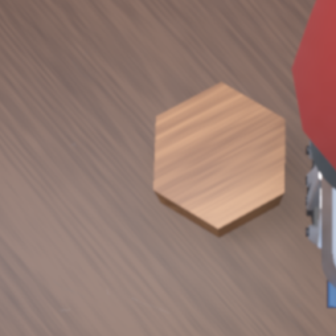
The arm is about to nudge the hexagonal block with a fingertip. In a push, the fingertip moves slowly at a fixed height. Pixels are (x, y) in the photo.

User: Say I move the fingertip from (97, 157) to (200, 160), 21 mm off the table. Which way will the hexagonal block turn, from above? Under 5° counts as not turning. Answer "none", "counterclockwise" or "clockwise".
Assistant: none
